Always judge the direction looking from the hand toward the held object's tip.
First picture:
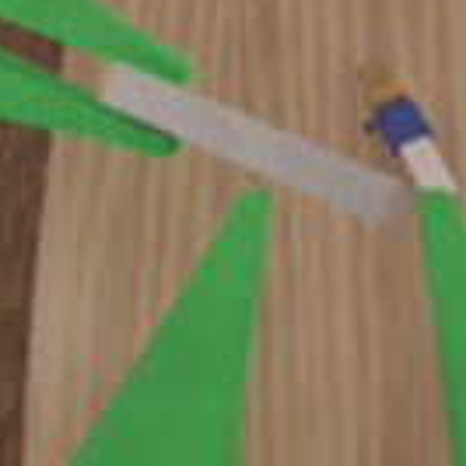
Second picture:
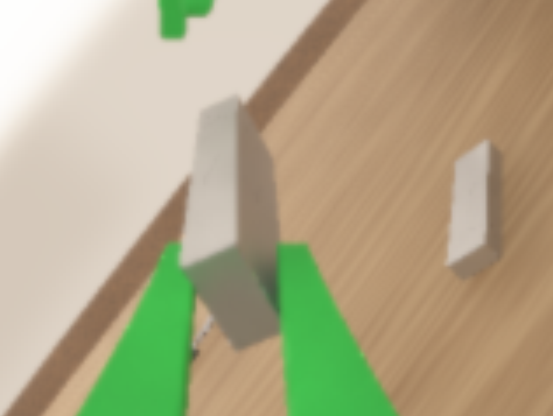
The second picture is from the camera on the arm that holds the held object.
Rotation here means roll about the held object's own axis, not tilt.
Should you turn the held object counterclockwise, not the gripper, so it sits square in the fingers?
No

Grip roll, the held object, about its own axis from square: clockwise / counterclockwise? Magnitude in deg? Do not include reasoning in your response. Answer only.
Counterclockwise, 27.3 degrees
